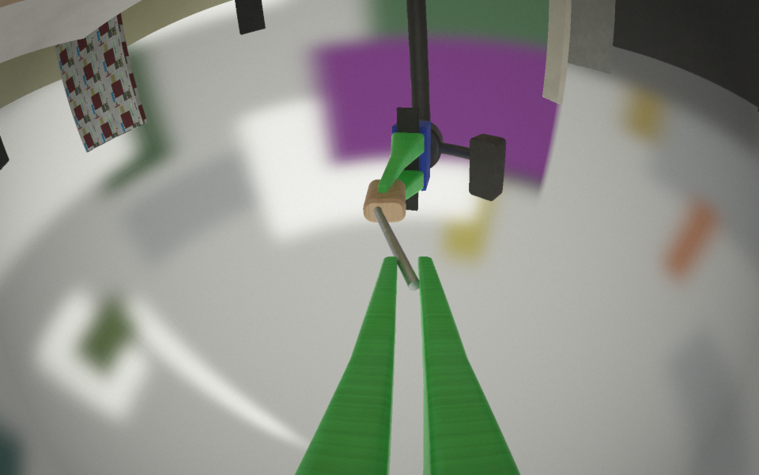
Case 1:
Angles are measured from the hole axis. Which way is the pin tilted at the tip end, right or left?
Left
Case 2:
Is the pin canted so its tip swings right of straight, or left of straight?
Left
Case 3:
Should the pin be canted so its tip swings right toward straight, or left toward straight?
Right
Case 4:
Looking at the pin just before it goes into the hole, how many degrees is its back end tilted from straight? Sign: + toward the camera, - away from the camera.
+4°
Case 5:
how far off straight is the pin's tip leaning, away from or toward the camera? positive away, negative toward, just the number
+4°
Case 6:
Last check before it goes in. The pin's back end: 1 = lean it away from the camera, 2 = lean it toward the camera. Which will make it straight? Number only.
1
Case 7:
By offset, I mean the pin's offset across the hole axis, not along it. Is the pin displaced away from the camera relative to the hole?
No
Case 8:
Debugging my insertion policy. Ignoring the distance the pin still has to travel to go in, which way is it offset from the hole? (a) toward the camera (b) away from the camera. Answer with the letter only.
a
